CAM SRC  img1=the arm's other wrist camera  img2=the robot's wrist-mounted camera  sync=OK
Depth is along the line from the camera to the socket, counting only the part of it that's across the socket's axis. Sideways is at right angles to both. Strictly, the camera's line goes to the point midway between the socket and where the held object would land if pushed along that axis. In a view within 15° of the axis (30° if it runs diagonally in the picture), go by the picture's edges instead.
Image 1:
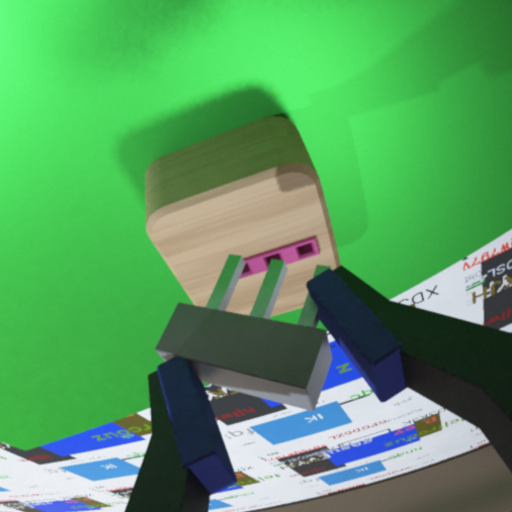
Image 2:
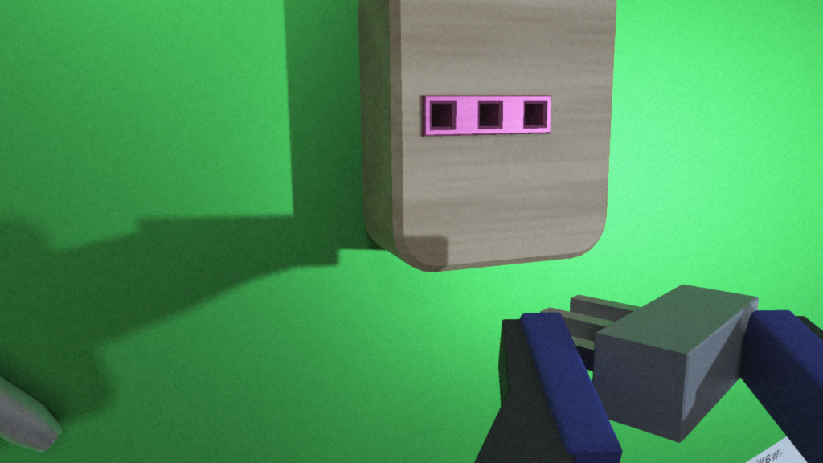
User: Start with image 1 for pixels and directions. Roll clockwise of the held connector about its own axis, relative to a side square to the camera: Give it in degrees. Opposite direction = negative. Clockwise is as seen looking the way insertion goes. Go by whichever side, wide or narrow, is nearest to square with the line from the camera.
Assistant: -24
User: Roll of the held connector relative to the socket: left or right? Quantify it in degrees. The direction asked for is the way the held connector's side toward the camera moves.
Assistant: Right, 1°
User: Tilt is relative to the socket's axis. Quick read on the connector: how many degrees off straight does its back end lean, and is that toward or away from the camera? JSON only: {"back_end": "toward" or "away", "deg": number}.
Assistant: {"back_end": "away", "deg": 2}
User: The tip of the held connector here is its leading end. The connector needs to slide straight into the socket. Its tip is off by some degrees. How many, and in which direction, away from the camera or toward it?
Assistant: 2 degrees, toward the camera.
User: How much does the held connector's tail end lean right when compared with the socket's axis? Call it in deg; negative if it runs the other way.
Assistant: -29
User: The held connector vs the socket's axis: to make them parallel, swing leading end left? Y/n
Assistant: Yes
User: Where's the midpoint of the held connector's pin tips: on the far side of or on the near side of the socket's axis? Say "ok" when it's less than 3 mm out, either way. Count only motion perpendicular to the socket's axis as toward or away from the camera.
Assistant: Near side
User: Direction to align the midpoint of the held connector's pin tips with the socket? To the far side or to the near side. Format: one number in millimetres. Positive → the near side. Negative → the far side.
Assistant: -38.9
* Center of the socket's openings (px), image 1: [273, 260]
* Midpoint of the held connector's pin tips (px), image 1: [279, 264]
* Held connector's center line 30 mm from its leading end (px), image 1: [236, 371]
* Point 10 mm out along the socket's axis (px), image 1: [279, 282]
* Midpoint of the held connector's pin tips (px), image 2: [544, 318]
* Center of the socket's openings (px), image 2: [490, 115]
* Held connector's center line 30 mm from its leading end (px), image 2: [709, 357]
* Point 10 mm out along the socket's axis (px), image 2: [511, 114]
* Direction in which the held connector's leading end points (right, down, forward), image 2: [-0.75, -0.12, 0.66]
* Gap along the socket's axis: 33.7 mm
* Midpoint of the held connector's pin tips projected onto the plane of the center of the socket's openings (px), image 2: [470, 276]
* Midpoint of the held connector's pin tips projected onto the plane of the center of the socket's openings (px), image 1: [257, 178]
